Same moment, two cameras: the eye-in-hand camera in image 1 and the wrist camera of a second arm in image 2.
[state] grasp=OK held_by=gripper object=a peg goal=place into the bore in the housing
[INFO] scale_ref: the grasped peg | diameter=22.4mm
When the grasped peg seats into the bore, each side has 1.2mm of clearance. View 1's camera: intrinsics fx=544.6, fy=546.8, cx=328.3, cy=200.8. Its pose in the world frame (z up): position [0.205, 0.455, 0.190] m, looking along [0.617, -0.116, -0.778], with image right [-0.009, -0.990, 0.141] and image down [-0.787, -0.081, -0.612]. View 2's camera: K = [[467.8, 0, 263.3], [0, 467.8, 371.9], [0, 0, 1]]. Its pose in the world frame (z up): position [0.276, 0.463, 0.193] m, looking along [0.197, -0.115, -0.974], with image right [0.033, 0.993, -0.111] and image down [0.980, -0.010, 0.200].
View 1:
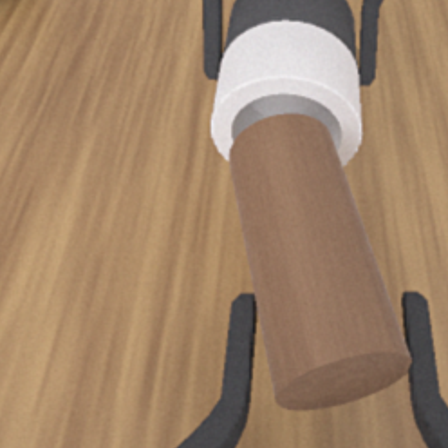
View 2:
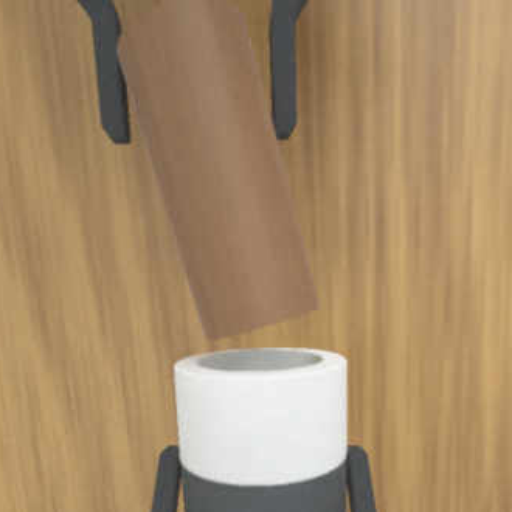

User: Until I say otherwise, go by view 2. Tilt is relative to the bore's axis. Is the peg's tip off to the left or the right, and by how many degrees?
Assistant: The right, 14°
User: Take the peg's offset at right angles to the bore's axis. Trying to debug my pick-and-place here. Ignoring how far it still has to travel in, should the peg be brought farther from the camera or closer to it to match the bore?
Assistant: Farther
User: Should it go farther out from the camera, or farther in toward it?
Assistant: Farther out from the camera, 2.6 mm.
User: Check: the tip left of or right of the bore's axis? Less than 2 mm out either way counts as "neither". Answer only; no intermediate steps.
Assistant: neither
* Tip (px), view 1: (281, 152)
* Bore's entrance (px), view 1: (286, 136)
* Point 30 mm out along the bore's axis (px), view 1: (280, 250)
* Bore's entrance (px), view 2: (260, 359)
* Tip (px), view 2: (262, 323)
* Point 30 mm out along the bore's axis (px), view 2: (254, 199)
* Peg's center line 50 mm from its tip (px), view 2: (182, 40)
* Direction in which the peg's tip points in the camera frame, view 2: [0.27, 0.95, 0.17]
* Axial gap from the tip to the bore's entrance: 7.4 mm
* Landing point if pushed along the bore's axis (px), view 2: (264, 361)
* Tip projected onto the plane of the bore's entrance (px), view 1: (283, 127)
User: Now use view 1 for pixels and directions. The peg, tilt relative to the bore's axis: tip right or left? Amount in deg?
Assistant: Left, 14°
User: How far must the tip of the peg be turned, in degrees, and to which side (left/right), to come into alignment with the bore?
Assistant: 14 degrees, right
